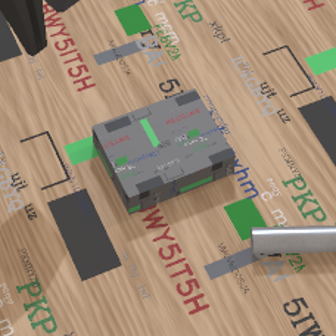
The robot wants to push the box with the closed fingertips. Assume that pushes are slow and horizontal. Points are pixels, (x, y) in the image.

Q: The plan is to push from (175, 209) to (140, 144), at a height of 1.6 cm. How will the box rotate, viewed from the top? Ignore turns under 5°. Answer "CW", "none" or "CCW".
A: CW
